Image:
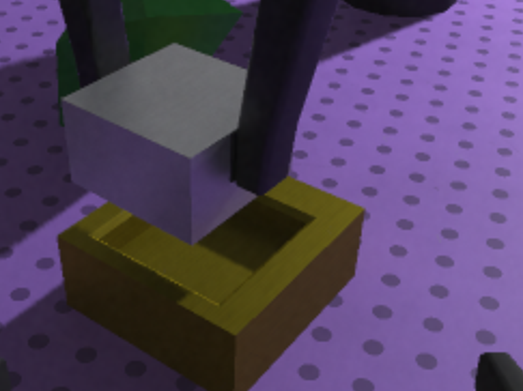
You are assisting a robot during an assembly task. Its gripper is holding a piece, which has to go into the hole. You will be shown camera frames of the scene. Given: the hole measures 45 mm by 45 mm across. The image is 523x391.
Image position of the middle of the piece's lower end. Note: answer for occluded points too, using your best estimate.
(183, 175)
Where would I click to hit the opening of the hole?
(204, 226)
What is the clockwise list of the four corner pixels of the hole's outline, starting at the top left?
(97, 234), (193, 167), (307, 218), (218, 299)
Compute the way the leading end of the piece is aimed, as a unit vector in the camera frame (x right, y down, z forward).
[-0.02, 0.80, 0.61]
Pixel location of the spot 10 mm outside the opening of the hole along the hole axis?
(204, 199)
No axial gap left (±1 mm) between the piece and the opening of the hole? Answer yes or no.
No
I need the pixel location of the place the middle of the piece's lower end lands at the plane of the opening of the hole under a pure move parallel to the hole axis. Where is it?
(184, 231)
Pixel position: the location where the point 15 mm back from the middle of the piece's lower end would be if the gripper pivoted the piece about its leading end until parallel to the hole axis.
(182, 130)
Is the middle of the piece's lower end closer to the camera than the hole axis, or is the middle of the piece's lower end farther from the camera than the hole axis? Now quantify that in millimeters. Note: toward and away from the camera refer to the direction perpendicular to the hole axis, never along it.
2.3 mm closer
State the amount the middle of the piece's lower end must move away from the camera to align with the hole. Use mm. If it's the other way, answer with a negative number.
2.3
